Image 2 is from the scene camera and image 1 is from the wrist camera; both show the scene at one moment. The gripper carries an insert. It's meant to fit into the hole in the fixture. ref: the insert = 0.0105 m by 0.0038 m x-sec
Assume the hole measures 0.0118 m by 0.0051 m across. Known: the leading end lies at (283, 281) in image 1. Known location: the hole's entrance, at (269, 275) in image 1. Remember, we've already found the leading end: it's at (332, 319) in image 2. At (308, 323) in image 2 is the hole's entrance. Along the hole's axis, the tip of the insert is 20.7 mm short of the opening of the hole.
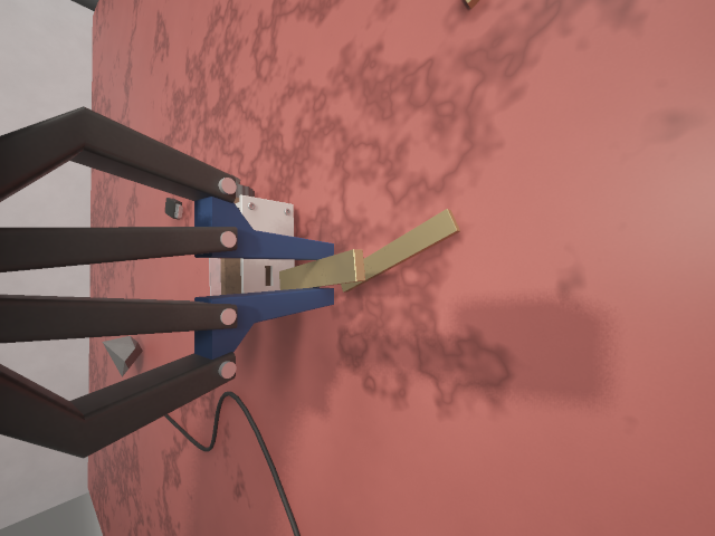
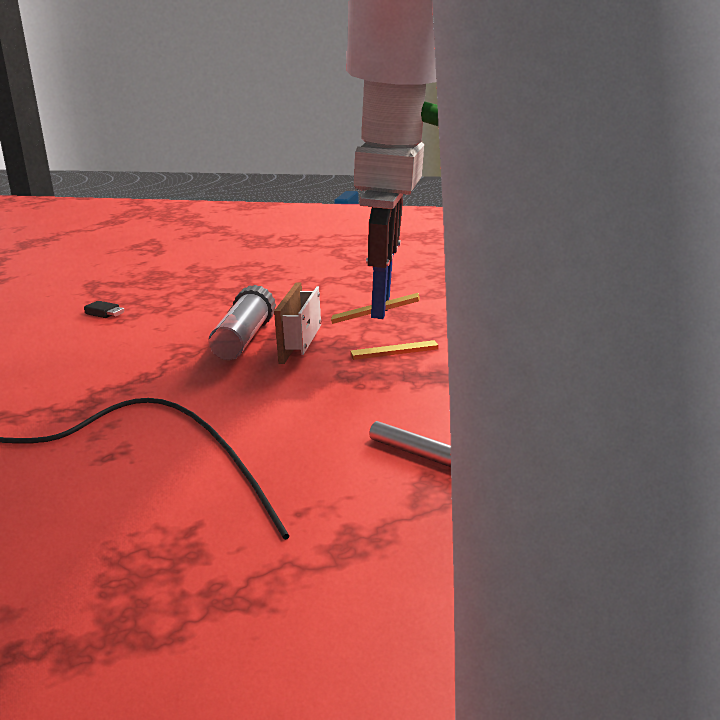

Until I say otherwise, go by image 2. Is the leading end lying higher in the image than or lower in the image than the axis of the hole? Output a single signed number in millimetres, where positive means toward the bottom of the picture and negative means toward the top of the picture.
-3.6
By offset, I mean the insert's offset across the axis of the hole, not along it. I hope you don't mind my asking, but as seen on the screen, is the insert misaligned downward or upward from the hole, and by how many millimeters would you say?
Upward, 3.6 mm
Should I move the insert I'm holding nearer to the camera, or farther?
I should move it farther.
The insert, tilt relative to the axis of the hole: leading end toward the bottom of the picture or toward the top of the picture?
down
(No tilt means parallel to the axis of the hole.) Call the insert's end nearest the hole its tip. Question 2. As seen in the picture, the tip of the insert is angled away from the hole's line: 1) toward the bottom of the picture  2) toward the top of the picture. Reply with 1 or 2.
1
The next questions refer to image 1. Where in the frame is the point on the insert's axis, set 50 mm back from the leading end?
(329, 271)
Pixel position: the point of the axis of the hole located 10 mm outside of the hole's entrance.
(279, 275)
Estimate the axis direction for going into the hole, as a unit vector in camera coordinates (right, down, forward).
[-0.75, 0.03, 0.67]
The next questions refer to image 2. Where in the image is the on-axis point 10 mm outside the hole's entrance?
(320, 323)
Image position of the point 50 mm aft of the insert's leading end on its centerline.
(392, 303)
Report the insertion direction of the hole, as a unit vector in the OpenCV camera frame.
[-0.98, -0.03, 0.17]
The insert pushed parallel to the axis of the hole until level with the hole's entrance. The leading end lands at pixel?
(306, 318)
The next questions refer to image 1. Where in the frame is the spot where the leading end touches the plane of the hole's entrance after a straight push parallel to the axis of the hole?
(261, 281)
